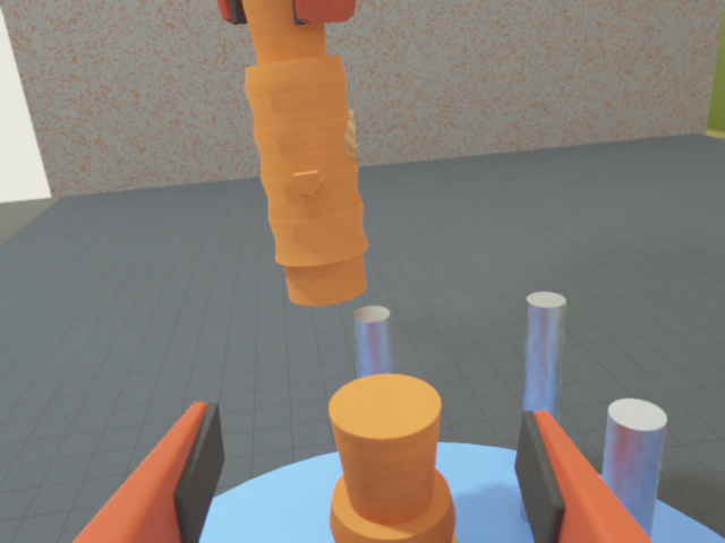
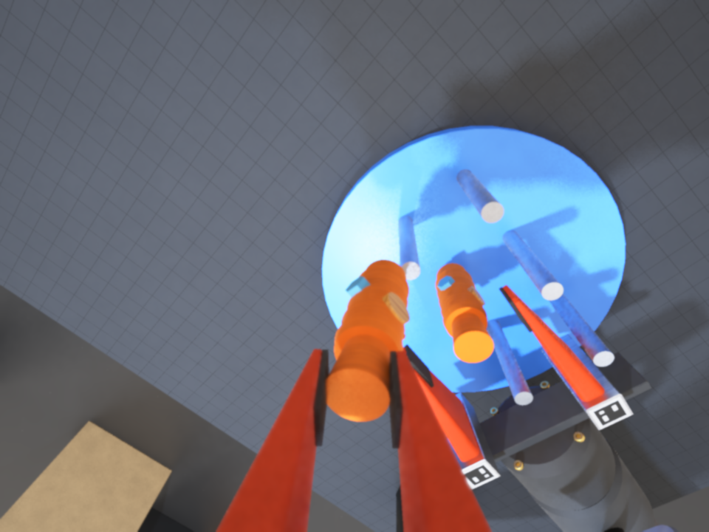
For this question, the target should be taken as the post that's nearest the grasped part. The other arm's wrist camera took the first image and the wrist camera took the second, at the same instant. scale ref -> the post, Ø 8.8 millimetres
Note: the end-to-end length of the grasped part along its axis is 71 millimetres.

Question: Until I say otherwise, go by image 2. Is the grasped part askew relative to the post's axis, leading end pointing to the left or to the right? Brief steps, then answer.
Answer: Leading end at (384, 278)
50 mm back along its center line: (367, 349)
If it were straight, that would be at (381, 353)
The difference has a component of 14.3 px to the left
At about 3.21 px/mm, that's 14.3 / 3.21 = 4.5 mm
Its back end leans asin(4.5 / 50) = 5° that way, so its leading end points to the right
So: Right
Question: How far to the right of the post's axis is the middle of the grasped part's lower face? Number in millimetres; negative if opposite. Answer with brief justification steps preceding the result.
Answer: Leading end at (384, 278), post at (410, 271)
Gap along the axis ≈ 3.9 mm
Pushed straight on, it lands at (384, 274)
Its miss has a component of 25.4 px to the left
Scale that way ≈ 2.3 px/mm
Offset = 25.4 / 2.3 = 11.0 mm
So: -11.0
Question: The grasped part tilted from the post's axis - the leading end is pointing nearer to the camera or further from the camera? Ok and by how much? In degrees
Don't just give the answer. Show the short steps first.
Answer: If it were straight, the grasped part would be seen about 28° from end-on
It's seen about 27° from end-on
Its back end leans 28 - 27 = 1° nearer to the camera, so its leading end points further from the camera
So: 1° further
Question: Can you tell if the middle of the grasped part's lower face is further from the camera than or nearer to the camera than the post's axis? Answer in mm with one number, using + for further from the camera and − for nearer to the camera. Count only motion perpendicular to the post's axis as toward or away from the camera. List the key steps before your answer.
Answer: Image 2: leading end at (384, 278), post at (410, 271)
Image 1: leading end at (328, 292), post at (371, 313)
Let g be the gap along the axis, d the offset away from image 2's camera, and s the offset to the right in image 2
s ≈ -11.1 mm
In image 2 it looks 2.3 mm out along the axis: 0.45 g + 0.89 d + 0.07 s = 2.3
In image 1 it looks 5.8 mm out along the axis: 0.9 g - 0.35 d - 0.25 s = 5.8
Solving: g = 3.9 mm, d = 1.5 mm
So: 1.5
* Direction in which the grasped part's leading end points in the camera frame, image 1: [0.13, 0.95, 0.29]
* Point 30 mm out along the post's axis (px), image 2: (413, 307)
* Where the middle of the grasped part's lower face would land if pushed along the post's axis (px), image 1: (329, 307)
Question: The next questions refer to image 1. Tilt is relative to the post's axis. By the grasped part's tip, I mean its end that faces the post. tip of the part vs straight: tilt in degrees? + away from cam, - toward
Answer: -4°
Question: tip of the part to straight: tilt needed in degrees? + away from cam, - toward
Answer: +4°
